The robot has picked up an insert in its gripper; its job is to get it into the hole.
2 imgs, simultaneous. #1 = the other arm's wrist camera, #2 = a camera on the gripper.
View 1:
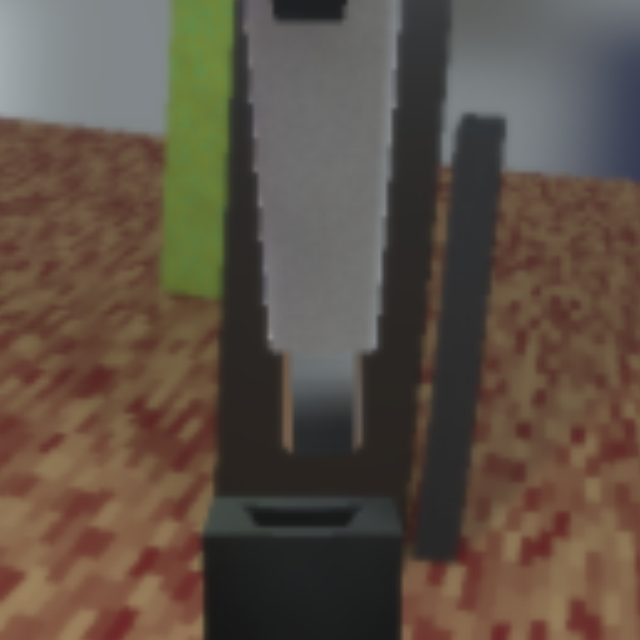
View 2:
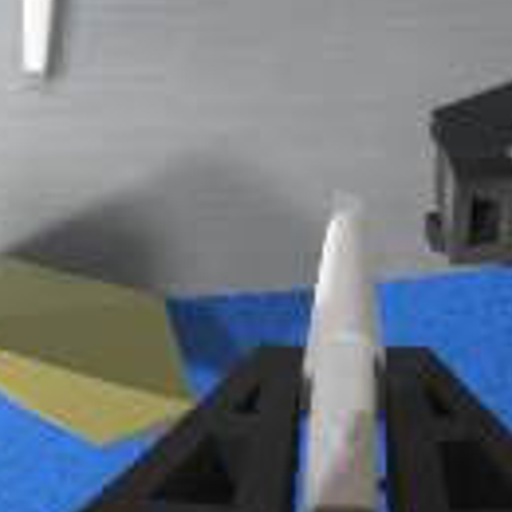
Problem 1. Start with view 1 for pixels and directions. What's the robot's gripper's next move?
Move the insert 1 mm to the left and 16 mm toward the viewer. Then slide it straight in.
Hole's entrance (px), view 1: [302, 515]
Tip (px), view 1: [322, 450]
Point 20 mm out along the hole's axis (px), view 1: [302, 187]
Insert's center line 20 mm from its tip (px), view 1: [322, 184]
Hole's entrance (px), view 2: [487, 223]
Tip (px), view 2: [347, 213]
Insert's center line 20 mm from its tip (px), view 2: [345, 295]
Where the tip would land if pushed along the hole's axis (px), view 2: [347, 212]
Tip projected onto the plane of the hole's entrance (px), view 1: [322, 455]
